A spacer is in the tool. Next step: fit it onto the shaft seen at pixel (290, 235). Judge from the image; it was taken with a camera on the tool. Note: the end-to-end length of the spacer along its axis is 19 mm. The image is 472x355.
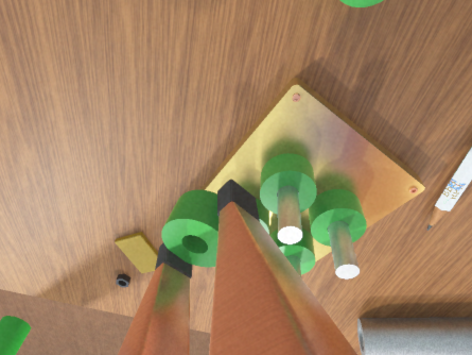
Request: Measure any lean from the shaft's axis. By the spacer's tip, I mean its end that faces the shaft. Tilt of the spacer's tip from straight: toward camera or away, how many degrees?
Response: Toward, 5°
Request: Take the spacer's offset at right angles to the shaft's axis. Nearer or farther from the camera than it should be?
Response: nearer
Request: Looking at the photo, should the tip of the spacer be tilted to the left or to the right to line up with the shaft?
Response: To the left.
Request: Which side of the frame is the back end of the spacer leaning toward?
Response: Left
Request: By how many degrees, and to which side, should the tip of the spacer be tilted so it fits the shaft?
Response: 9° to the left
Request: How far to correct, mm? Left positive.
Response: -41.5 mm
